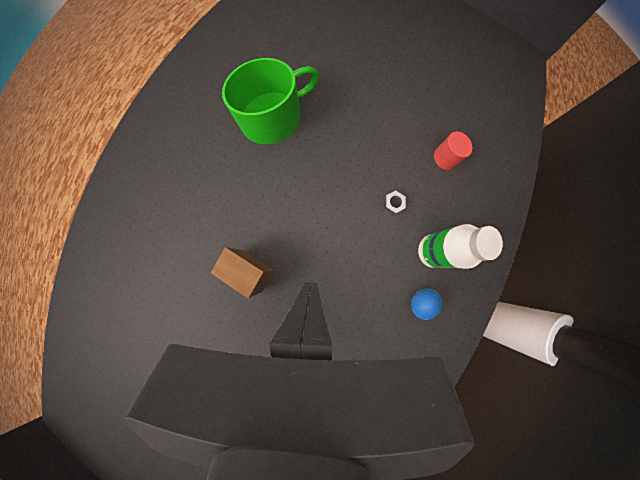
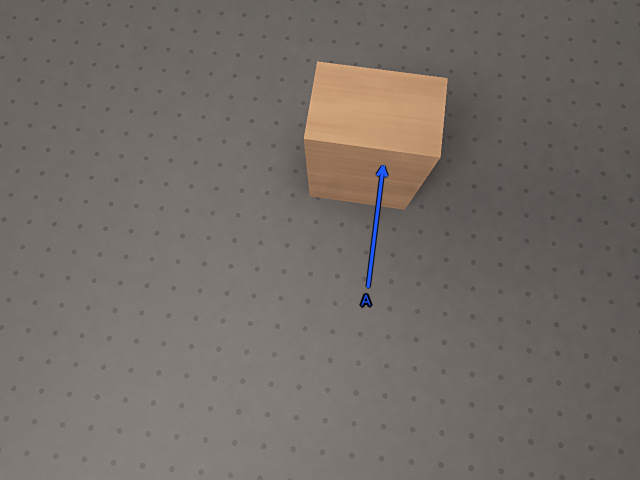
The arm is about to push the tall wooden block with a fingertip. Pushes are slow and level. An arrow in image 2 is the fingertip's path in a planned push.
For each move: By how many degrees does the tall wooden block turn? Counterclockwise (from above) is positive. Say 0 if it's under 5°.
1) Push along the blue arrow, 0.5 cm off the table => 36
